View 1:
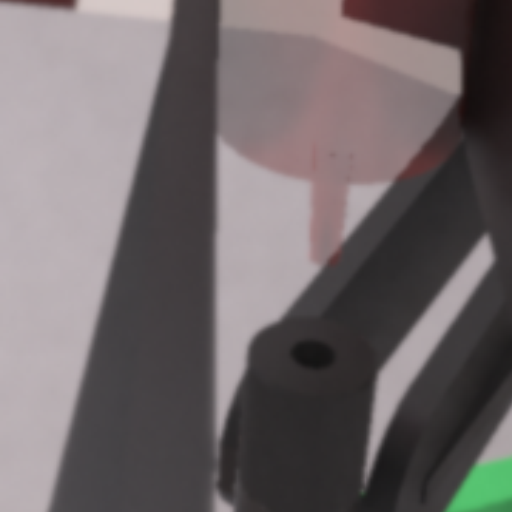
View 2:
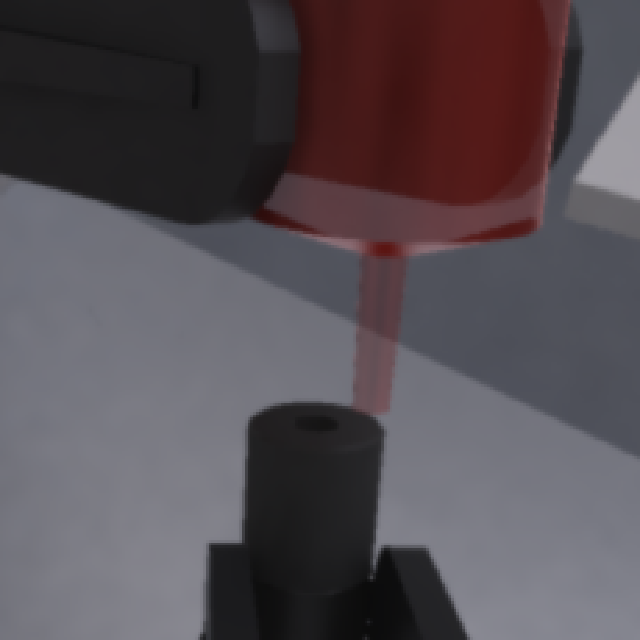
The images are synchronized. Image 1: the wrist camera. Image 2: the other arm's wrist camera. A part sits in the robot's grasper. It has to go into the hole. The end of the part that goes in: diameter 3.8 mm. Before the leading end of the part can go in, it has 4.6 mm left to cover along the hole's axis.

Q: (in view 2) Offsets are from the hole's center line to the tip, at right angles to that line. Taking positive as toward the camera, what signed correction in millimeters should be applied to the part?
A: -8.2 mm

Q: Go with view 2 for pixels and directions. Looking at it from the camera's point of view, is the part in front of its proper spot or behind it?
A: front

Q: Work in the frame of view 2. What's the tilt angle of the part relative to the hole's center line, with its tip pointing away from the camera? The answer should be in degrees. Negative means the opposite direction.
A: -2
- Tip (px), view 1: (324, 257)
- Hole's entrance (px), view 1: (313, 354)
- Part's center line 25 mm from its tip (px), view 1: (342, 31)
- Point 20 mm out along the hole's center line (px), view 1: (333, 169)
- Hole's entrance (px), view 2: (316, 423)
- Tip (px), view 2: (370, 408)
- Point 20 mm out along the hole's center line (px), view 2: (331, 200)
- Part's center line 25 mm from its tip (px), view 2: (398, 95)
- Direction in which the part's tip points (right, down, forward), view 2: [-0.03, 0.92, 0.39]
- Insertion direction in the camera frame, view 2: [-0.02, 0.90, 0.43]
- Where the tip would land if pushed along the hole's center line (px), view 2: (366, 460)
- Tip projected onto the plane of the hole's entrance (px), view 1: (320, 296)
